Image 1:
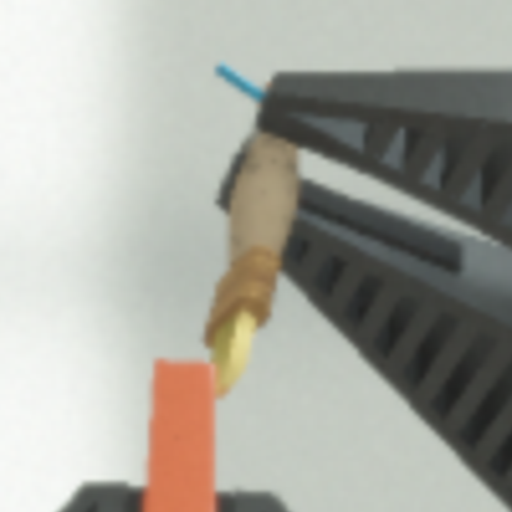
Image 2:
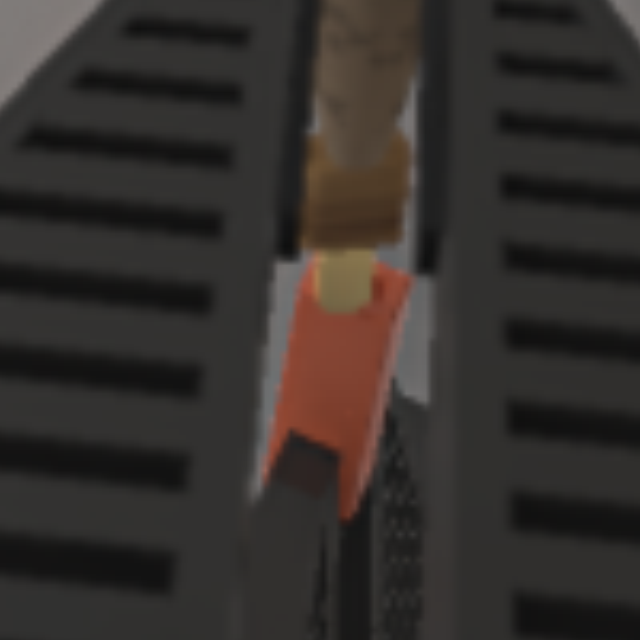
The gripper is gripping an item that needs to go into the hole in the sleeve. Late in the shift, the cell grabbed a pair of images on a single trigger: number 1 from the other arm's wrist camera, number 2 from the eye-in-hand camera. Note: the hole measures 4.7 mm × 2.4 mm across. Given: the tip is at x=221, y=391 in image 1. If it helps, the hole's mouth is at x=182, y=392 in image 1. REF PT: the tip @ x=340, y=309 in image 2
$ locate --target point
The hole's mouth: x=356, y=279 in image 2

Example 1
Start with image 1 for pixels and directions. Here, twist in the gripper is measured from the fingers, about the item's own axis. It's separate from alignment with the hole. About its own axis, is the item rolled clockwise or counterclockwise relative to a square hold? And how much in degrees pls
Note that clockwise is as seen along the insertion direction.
Unclear from this view: somewhere between 3.0° counterclockwise and 32.0° counterclockwise. I'd look again from closer, or from another side.
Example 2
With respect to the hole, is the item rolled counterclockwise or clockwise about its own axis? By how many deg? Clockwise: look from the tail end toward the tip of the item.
Hard to tell from this view: probably between 11.0° counterclockwise and 41.0° counterclockwise. A closer look or another angle would help.
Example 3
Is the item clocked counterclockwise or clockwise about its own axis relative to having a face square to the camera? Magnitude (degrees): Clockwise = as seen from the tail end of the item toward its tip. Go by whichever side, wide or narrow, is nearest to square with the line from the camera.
Can't tell exactly from this view: somewhere between 11.0° counterclockwise and 47.0° counterclockwise. I'd look again from closer, or from another side.
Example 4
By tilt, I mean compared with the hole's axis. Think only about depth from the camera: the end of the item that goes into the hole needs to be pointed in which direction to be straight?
Toward the camera
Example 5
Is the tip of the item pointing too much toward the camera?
No
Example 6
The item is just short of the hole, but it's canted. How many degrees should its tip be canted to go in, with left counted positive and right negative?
-8.1°
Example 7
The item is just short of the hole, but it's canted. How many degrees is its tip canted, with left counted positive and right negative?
+8.1°
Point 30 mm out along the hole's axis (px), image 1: x=189, y=222
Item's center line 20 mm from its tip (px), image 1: x=248, y=270
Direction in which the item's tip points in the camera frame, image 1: [-0.21, 0.55, -0.81]
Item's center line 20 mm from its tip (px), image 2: x=356, y=145
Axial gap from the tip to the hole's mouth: 0.3 mm
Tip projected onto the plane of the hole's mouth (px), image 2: x=339, y=311
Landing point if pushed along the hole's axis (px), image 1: x=221, y=393
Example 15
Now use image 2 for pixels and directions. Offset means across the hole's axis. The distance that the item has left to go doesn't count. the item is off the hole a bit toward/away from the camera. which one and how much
toward, 3.6 mm
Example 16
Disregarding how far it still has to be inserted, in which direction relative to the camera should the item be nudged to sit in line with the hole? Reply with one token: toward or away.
away
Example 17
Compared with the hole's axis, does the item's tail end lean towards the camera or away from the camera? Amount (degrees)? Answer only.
7.5° towards
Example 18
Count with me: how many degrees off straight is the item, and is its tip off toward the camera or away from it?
7.5 degrees, away from the camera.
